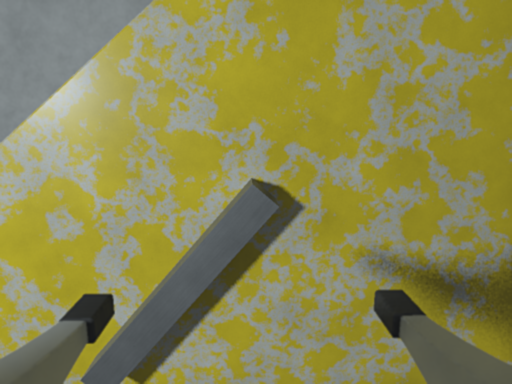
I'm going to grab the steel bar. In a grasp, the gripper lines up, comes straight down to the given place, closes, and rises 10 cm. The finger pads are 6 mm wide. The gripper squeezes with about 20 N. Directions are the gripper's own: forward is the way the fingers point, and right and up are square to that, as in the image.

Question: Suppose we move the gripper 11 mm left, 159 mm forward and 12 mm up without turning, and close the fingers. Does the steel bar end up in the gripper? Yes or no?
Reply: No
